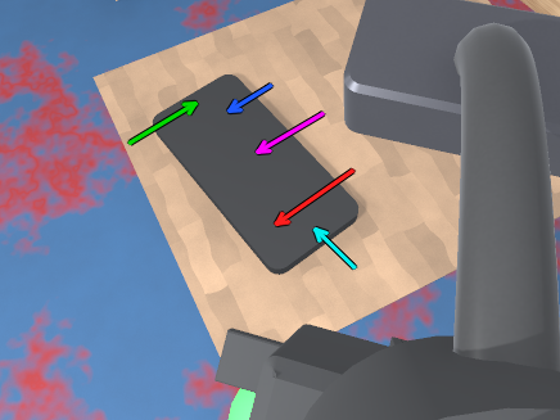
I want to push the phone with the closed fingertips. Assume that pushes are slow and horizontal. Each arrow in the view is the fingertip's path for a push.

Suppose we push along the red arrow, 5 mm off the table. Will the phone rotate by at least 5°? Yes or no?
Yes
